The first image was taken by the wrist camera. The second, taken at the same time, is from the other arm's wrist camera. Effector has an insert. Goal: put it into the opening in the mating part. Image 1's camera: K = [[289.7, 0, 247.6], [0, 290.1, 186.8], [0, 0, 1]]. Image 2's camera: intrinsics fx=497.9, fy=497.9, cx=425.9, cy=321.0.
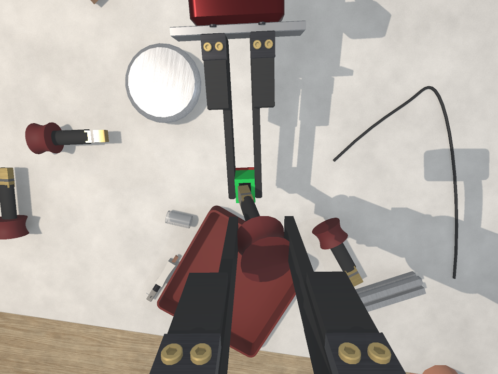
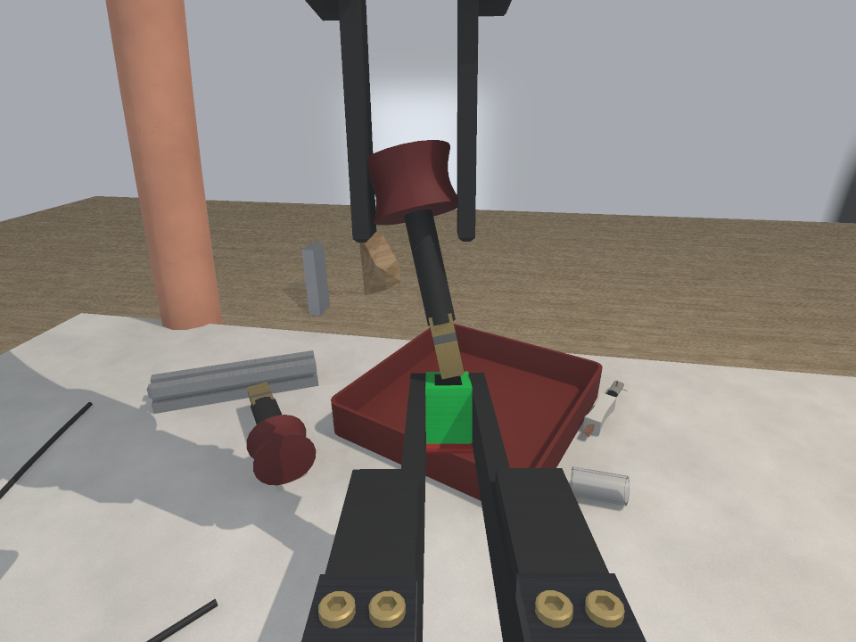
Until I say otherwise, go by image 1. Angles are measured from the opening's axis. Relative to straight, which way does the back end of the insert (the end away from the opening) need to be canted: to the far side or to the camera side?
Camera side

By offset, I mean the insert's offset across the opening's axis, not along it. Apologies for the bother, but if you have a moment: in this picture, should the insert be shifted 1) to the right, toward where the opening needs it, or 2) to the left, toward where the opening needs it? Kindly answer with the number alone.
1

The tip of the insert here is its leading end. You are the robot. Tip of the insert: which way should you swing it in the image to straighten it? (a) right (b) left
a

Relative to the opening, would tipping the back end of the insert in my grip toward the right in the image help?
No
